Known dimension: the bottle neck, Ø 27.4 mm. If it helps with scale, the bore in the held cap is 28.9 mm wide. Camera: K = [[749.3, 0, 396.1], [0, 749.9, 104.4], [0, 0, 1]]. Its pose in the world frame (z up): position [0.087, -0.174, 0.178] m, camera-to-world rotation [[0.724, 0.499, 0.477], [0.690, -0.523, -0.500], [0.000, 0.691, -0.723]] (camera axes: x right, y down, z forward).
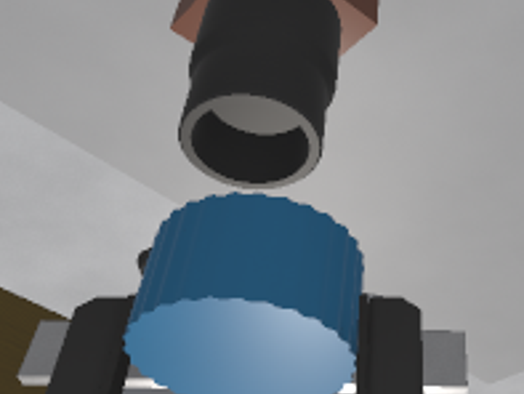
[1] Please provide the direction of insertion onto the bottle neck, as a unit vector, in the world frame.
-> [0.00, 0.00, -1.00]

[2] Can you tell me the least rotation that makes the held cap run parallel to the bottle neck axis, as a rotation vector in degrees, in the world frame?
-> [-2, 1, 0]

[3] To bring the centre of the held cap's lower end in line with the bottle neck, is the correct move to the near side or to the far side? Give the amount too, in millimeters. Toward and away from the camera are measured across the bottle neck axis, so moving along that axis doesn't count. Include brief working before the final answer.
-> Leading end at (260, 258), bottle neck at (250, 145)
Gap along the axis ≈ 27.2 mm
Pushed straight on, it lands at (279, 136)
Its miss has a component of 13.0 px to the near side
Scale that way ≈ 3.6 px/mm
Offset = 13.0 / 3.6 = 3.6 mm
=> Far side, 3.6 mm

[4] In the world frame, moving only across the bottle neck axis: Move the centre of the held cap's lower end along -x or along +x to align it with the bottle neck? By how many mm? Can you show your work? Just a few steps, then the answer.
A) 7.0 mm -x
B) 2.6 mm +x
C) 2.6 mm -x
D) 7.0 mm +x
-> Move right ≈ -5.1 mm, along [0.87, 0.50, 0.00]
Move to the far side ≈ 3.6 mm, along [0.50, -0.87, 0.00]
x: -5.1 × 0.87 + 3.6 × 0.5 = -2.6 mm
=> C

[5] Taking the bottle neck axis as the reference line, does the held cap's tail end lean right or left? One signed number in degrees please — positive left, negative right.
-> 2

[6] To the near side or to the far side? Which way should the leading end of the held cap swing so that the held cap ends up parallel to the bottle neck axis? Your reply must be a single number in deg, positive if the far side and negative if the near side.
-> 1

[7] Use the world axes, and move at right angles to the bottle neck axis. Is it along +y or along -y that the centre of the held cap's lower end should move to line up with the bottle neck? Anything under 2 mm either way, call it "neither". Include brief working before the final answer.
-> Move right ≈ -5.1 mm, along [0.87, 0.50, 0.00]
Move to the far side ≈ 3.6 mm, along [0.50, -0.87, 0.00]
y: -5.1 × 0.5 + 3.6 × -0.87 = -5.7 mm
=> -y

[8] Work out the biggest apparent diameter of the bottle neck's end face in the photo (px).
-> 140 px

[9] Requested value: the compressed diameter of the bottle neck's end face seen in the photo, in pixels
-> 93 px

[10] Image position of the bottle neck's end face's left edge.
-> (180, 133)

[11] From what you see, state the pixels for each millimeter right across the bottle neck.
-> 5.3

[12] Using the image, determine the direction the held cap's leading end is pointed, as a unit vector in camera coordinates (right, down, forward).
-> [0.03, -0.70, 0.72]

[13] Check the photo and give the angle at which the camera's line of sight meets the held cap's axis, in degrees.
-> 57 degrees

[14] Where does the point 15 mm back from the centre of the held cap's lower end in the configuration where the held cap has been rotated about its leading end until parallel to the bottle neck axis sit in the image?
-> (247, 343)

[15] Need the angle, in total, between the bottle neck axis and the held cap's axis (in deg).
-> 2 degrees
